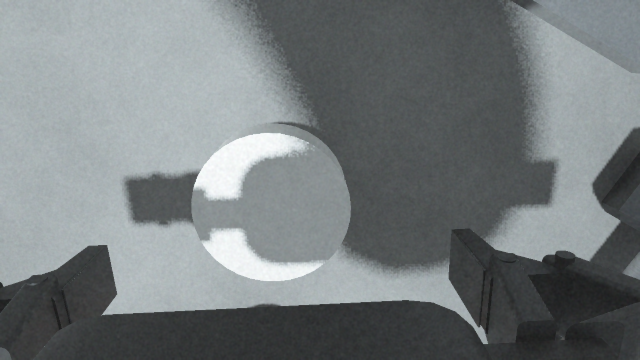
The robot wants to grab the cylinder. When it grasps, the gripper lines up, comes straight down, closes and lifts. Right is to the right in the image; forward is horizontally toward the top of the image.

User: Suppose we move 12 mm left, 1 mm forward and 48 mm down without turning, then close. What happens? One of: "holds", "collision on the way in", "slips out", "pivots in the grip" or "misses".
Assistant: holds

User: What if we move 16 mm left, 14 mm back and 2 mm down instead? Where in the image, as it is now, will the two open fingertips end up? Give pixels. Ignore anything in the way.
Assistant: (71, 305) and (394, 289)

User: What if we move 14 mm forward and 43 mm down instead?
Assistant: (154, 184) and (418, 173)

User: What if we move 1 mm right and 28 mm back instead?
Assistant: (128, 345) and (444, 329)

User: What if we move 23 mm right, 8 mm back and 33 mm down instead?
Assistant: (211, 243) and (479, 231)

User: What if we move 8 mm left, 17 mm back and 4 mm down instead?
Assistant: (101, 309) and (417, 294)
